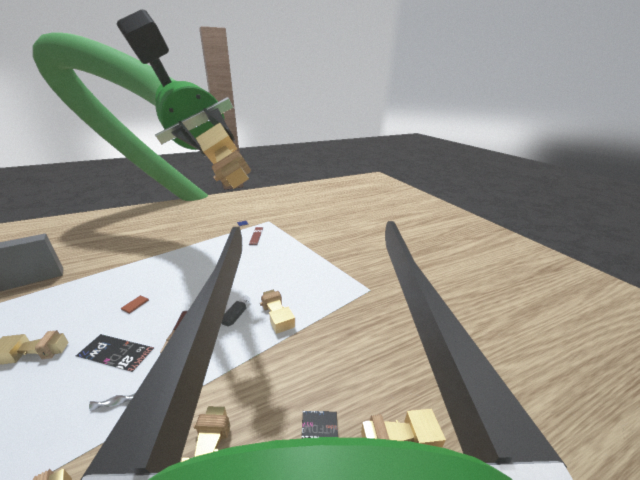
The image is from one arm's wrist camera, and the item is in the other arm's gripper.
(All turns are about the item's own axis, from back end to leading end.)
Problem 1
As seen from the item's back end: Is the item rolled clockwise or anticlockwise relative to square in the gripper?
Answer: Clockwise
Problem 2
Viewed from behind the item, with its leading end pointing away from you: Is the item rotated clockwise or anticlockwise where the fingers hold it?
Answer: Clockwise
